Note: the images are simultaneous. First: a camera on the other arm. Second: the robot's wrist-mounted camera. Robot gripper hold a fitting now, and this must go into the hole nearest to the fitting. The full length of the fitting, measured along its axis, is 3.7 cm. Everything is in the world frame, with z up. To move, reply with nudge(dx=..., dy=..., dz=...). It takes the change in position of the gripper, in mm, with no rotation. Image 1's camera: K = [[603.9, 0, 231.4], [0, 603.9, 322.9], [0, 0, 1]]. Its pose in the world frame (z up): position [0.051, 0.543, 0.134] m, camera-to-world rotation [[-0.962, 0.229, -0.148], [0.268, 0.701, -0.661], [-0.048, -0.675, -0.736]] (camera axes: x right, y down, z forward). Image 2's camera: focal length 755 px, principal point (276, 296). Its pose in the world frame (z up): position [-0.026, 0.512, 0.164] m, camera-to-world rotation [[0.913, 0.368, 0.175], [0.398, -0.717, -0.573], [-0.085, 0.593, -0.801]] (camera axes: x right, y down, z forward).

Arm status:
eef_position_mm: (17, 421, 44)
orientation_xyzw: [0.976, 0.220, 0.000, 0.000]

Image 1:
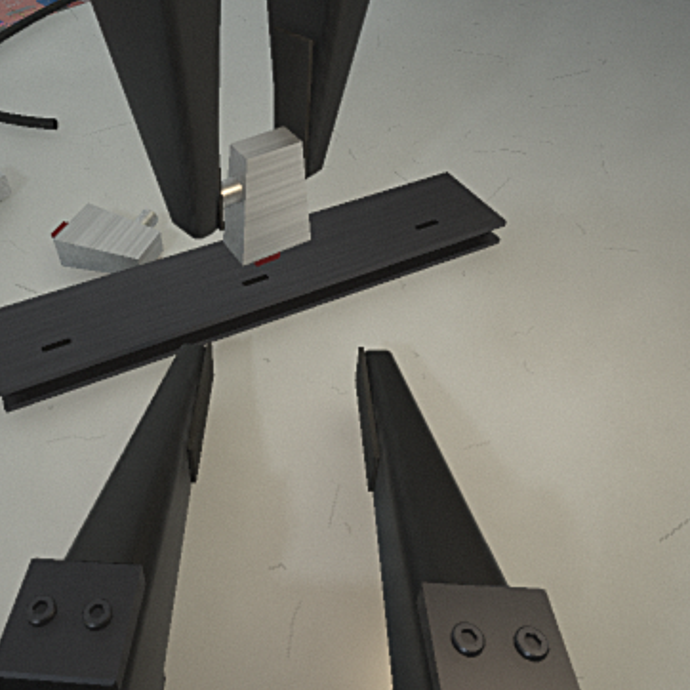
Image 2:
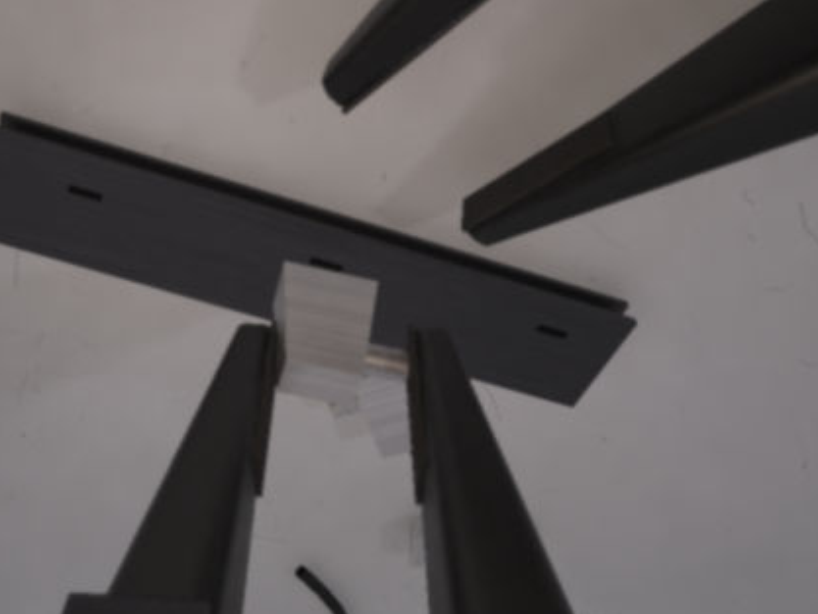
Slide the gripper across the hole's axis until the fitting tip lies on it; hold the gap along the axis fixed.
nudge(dx=2, dy=-5, dz=0)
